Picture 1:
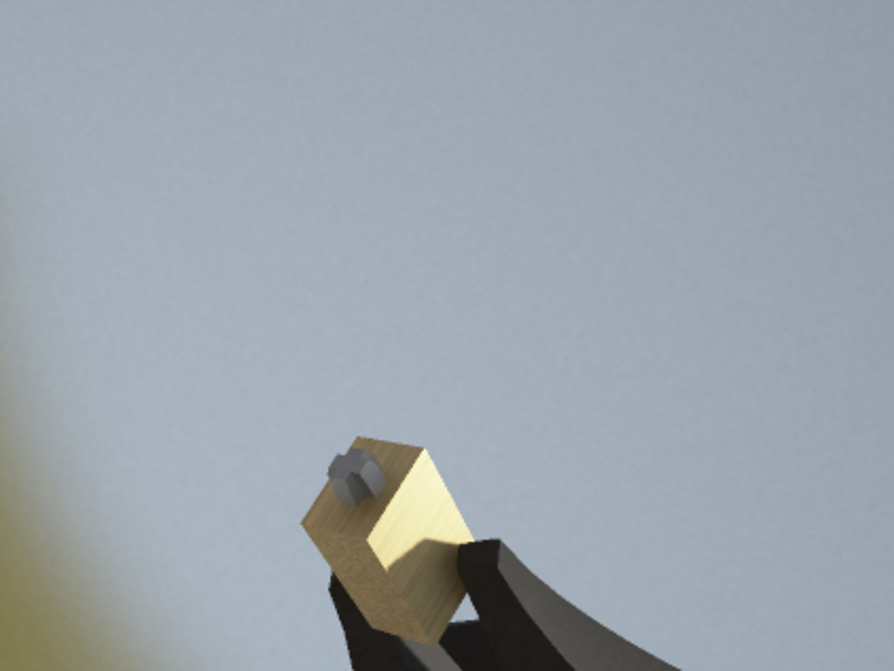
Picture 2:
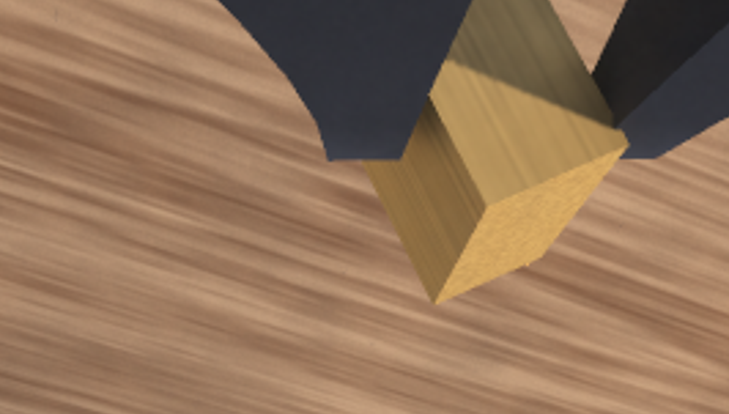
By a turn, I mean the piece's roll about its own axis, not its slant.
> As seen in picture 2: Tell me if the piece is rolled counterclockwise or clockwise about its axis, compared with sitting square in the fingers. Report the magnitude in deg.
Counterclockwise, 24°

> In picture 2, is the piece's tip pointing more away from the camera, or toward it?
Away
